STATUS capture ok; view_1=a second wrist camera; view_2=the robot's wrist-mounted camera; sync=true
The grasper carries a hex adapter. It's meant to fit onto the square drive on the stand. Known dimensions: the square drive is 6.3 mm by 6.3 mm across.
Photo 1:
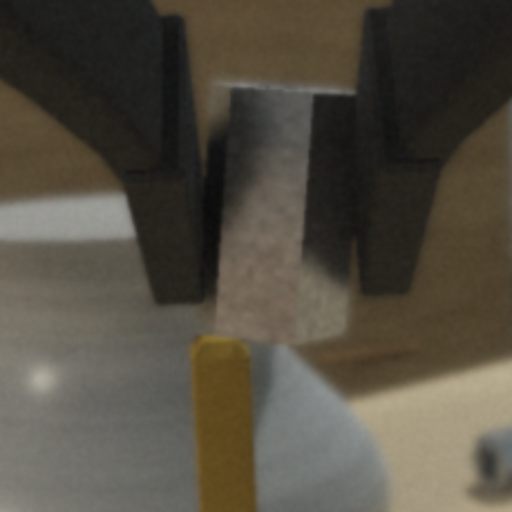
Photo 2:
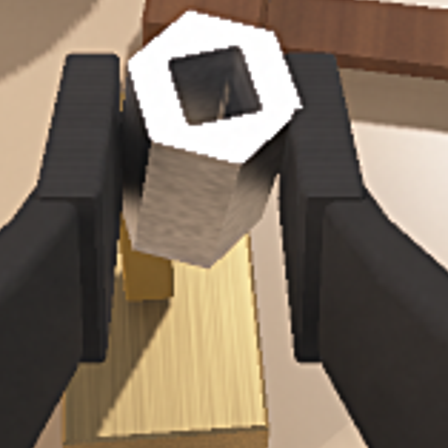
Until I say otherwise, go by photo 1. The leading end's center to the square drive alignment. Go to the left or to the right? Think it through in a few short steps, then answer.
Leading end at (269,326), square drive at (219,338)
Gap along the axis ≈ 3.8 mm
Pushed straight on, it lands at (271,364)
Its miss has a component of 50.8 px to the right
Scale that way ≈ 9.77 px/mm
Offset = 50.8 / 9.77 = 5.2 mm
Answer: left

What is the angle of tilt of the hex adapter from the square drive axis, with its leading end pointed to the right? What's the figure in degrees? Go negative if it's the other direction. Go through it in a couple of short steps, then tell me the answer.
Leading end at (269,326)
20 mm back along its center line: (284,119)
If it were straight, that would be at (261,118)
The difference has a component of 22.7 px to the right
At about 10.61 px/mm, that's 22.7 / 10.61 = 2.1 mm
Its rear end leans asin(2.1 / 20) = 6° that way, so its leading end points to the left
Answer: -6

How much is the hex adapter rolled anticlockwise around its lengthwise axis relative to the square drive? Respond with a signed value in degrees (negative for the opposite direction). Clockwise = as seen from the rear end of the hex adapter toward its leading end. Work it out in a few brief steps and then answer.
Across its leading end, its midline runs from (204,326) to (331,325)
Matched to the square drive, that would run from (202,323) to (335,329)
So it's rolled about 13° anticlockwise
Answer: 13

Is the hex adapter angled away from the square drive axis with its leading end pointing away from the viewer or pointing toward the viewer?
away

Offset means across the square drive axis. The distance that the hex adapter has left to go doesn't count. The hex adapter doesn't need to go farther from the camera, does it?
Yes, it does.

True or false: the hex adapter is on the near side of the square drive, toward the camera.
True

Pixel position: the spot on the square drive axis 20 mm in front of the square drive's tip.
(210,153)

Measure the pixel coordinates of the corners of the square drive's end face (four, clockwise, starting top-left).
(194,334), (241,332), (244,342), (195,344)

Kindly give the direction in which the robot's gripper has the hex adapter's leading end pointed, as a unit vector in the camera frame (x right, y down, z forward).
[-0.07, 0.99, 0.10]

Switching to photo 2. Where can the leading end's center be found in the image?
(186,201)

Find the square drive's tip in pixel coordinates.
(136,110)

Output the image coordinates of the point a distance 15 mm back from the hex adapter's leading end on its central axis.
(203,129)

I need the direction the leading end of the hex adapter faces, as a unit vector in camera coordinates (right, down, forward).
[-0.11, 0.52, 0.85]

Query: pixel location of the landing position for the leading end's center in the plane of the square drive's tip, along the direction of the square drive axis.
(187,218)
